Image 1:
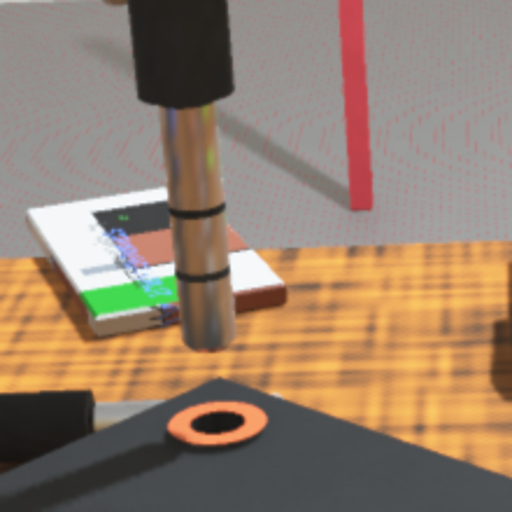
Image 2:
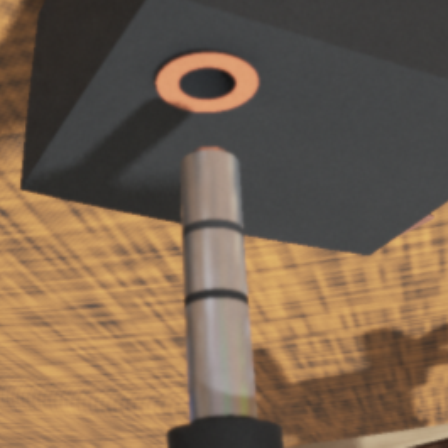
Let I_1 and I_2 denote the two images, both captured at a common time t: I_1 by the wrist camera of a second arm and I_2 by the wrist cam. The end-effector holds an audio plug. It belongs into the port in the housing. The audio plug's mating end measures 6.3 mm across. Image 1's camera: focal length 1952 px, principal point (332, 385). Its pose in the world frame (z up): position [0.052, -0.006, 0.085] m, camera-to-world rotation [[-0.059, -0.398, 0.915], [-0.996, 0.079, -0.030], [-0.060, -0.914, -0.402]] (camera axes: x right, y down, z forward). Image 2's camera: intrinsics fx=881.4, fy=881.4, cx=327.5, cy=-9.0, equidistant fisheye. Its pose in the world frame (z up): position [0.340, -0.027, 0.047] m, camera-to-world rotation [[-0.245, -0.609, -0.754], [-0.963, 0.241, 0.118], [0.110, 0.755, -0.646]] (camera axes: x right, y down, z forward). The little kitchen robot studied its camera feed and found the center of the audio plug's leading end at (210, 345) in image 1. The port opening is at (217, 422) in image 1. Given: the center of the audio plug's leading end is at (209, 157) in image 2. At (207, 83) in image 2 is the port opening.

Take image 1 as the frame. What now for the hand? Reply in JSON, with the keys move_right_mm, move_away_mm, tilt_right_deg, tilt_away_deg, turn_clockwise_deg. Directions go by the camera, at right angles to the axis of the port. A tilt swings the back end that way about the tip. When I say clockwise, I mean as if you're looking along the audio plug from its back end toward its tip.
{"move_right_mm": 0.1, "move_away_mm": -0.1, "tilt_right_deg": 0, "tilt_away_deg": 0, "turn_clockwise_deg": 0}
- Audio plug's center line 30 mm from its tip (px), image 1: (186, 92)
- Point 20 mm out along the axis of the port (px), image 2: (214, 243)
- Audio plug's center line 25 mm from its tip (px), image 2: (221, 381)
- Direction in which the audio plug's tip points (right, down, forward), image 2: [-0.11, -0.76, 0.64]
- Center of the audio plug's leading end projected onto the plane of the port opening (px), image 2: (206, 83)
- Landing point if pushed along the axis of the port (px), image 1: (217, 422)
